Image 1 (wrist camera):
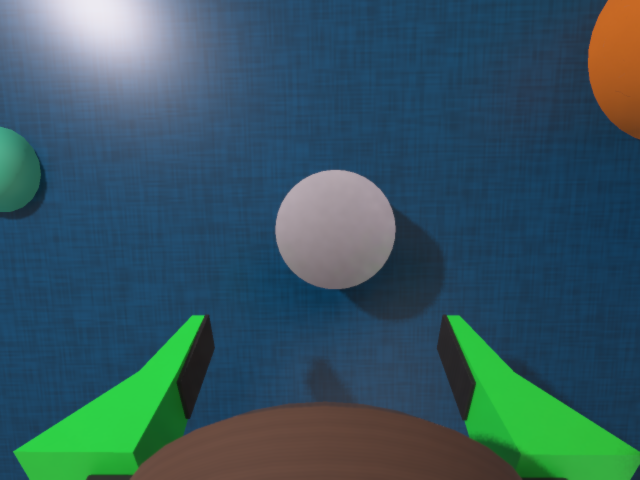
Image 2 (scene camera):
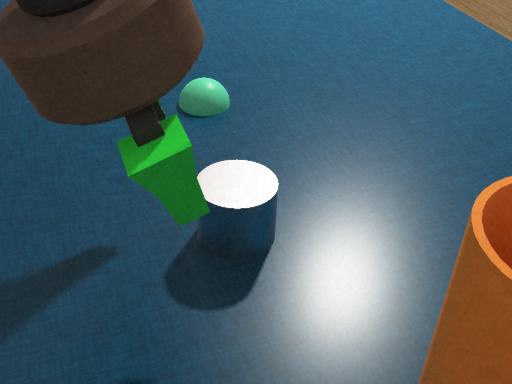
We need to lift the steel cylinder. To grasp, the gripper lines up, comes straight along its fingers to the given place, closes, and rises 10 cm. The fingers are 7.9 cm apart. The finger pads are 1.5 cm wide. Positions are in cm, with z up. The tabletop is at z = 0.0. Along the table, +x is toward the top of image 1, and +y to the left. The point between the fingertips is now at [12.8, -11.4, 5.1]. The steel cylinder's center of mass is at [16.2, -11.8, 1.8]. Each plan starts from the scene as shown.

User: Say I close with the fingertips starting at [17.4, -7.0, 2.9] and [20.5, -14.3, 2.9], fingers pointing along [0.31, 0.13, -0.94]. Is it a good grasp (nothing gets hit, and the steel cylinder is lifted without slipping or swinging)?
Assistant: No

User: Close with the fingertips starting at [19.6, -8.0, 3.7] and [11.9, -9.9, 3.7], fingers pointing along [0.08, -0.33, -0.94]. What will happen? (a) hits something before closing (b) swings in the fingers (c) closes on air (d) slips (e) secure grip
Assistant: c

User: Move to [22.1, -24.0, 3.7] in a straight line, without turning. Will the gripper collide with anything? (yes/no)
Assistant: yes

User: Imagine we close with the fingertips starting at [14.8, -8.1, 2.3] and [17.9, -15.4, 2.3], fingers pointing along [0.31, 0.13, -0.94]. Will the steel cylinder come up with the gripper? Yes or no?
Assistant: Yes

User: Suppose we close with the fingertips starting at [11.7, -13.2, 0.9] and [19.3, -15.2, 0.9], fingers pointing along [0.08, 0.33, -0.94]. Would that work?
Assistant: No.

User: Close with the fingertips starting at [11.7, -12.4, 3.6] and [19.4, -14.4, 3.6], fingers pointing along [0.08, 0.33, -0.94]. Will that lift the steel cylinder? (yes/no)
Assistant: no

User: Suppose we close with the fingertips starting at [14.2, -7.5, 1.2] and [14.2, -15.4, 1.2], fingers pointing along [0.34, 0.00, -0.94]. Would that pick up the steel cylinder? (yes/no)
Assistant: no

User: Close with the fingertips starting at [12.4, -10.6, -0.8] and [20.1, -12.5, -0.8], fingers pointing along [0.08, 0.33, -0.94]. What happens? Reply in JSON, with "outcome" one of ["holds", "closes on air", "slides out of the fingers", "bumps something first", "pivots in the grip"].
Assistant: {"outcome": "bumps something first"}
